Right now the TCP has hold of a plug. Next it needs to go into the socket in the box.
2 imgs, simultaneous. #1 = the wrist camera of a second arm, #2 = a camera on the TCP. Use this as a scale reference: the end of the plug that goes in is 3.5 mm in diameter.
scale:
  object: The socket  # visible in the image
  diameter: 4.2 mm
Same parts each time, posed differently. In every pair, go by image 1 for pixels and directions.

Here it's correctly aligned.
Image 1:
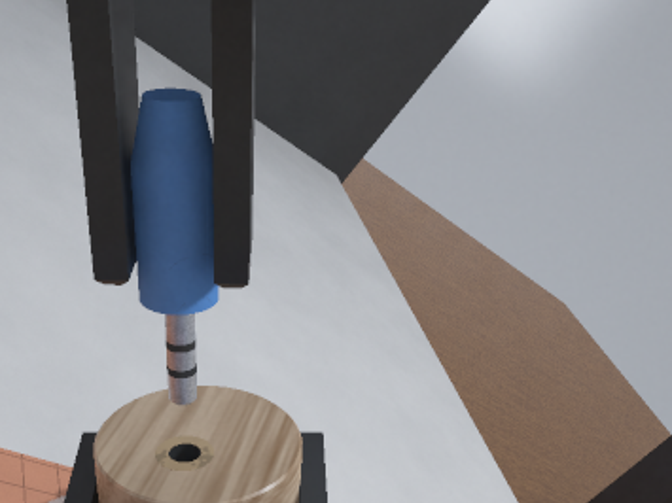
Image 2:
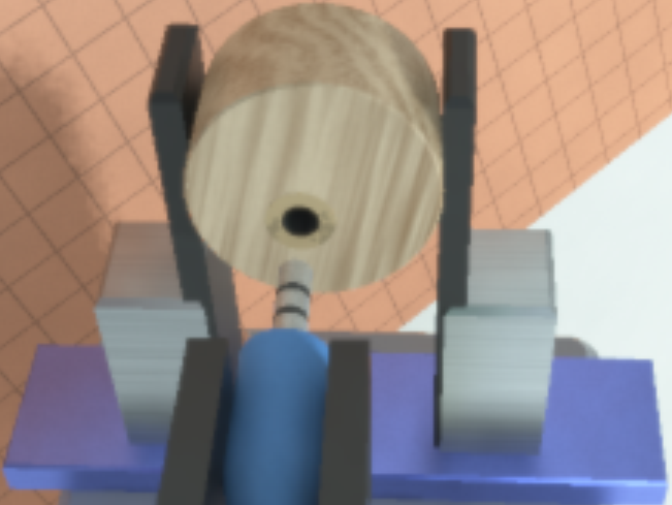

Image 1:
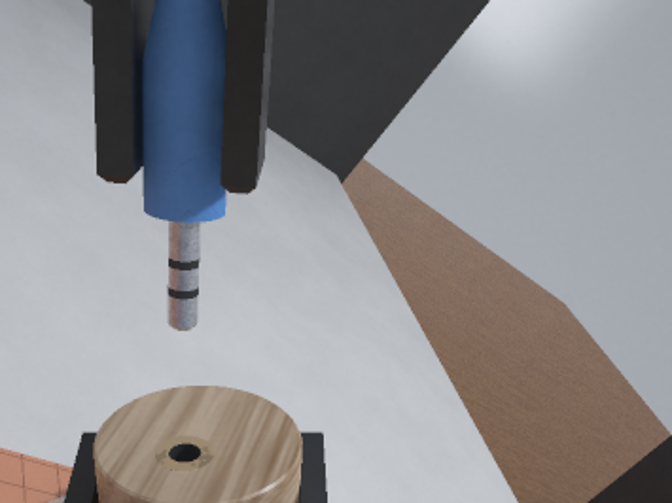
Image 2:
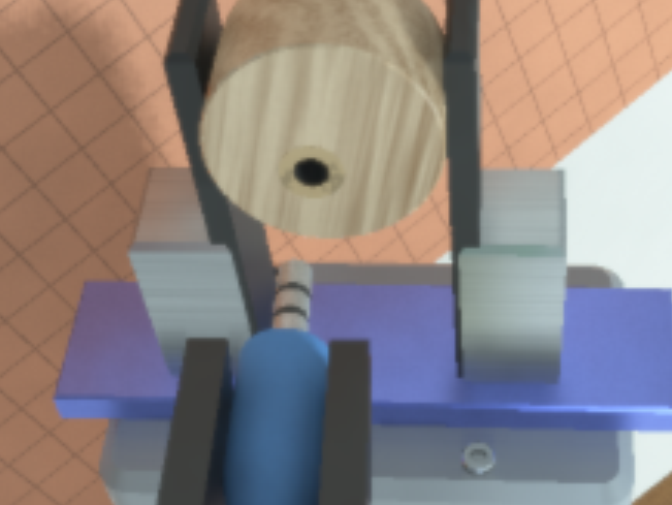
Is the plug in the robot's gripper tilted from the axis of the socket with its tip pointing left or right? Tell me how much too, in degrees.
left, 3°
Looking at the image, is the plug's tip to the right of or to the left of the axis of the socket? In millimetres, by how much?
right, 0.3 mm

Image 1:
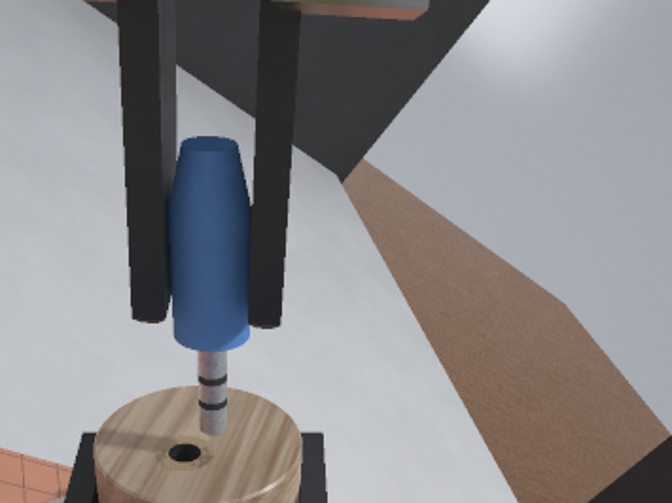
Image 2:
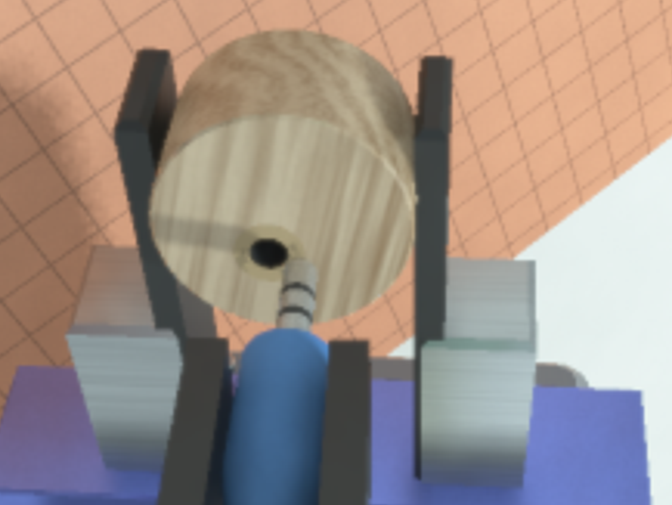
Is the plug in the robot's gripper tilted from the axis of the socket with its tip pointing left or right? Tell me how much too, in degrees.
0°
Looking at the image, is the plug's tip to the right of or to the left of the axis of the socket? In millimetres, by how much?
right, 3.7 mm
